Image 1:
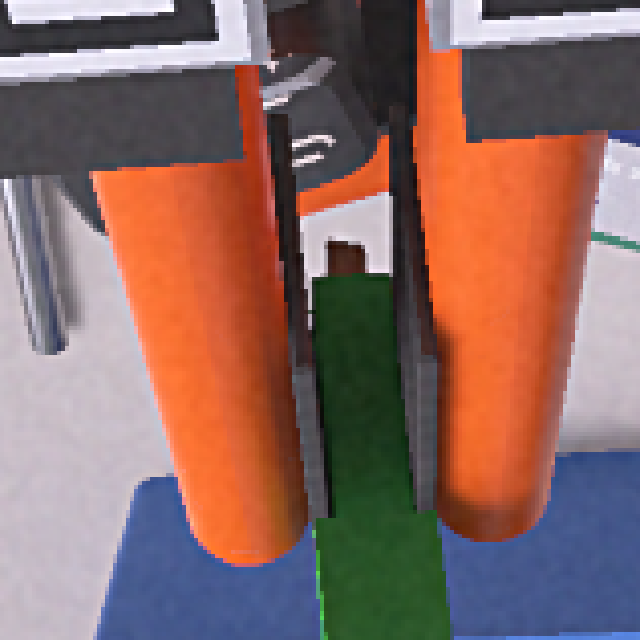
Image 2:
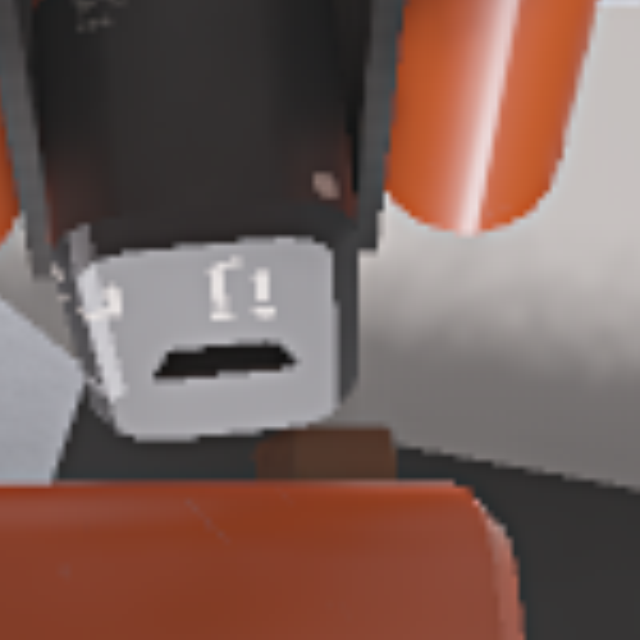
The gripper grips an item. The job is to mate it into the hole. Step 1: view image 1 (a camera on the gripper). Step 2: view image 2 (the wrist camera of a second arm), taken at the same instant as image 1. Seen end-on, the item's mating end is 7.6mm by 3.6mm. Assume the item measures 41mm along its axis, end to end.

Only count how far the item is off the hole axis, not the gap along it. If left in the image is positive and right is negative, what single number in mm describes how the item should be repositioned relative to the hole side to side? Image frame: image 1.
+12.6 mm

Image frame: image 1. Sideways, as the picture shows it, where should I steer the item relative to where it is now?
Further left

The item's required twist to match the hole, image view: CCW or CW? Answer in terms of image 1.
CCW

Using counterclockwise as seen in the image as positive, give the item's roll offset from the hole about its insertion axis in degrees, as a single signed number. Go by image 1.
-20

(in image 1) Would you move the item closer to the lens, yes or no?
Yes

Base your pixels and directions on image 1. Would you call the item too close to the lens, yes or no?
No

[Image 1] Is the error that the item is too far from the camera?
Yes
